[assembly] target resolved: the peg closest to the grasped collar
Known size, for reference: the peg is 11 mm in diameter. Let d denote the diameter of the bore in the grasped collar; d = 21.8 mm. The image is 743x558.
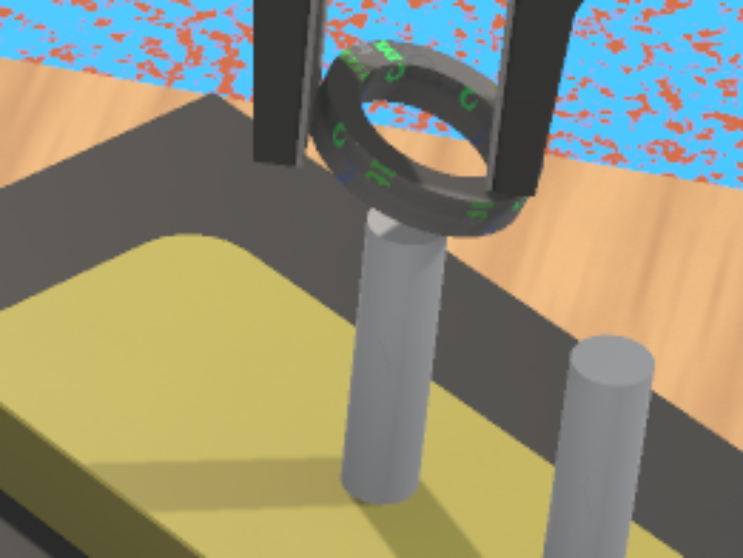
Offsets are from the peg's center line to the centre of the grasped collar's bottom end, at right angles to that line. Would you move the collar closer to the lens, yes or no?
No
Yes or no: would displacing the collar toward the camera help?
No
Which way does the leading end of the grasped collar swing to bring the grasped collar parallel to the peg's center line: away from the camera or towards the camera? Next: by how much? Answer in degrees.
towards, 1 deg
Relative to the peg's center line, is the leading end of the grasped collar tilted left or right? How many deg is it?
left, 19 deg
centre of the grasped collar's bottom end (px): (415, 157)
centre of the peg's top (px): (408, 221)
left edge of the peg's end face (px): (367, 217)
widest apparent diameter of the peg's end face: 82 px
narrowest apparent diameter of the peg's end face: 47 px
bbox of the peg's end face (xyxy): [367, 197, 448, 245]
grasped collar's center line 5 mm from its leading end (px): (431, 129)
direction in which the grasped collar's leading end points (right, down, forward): [-0.37, 0.65, 0.66]
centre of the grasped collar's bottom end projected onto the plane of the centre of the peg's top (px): (407, 230)
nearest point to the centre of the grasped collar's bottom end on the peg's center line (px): (416, 148)
